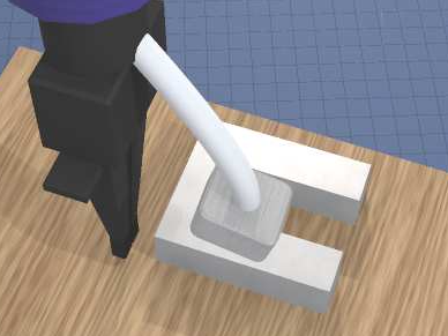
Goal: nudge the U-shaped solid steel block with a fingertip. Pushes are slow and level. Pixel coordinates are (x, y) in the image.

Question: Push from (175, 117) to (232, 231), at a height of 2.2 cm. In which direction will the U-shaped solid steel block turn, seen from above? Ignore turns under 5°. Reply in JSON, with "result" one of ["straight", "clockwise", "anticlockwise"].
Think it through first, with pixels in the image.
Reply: In the image, it goes mostly down.
The center of mass is at (255, 209). Projected to the push's height, it's at (255, 202).
The push's line passes left of the center of mass.
Pushing down, left of the center of mass, turns it counterclockwise.
Answer: {"result": "anticlockwise"}
